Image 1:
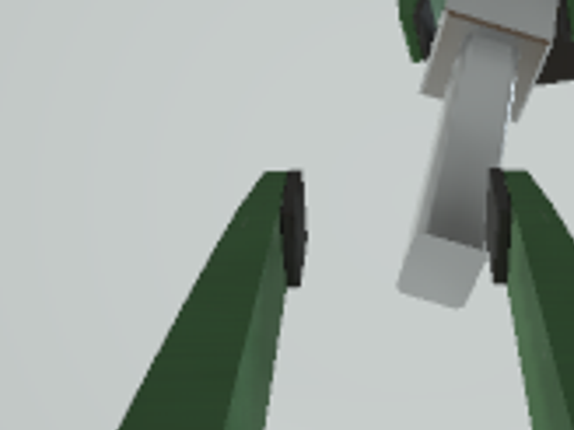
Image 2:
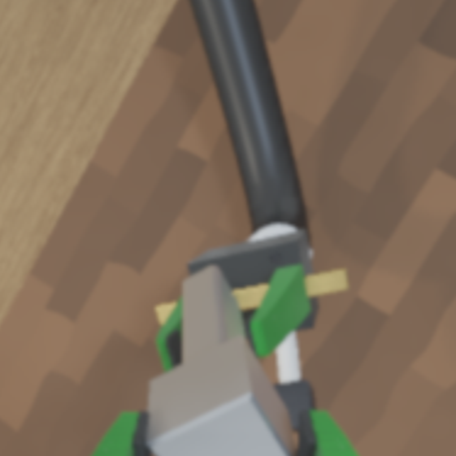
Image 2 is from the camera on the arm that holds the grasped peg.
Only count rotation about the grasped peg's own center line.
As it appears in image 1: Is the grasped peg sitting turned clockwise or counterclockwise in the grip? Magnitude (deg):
Clockwise, 28°

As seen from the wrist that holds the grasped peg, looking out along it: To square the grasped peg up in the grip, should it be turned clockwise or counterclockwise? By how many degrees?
Clockwise, 28°

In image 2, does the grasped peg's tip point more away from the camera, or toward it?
Away

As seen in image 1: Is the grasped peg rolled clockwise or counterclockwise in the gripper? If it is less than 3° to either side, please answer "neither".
Clockwise

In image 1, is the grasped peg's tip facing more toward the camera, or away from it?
Toward
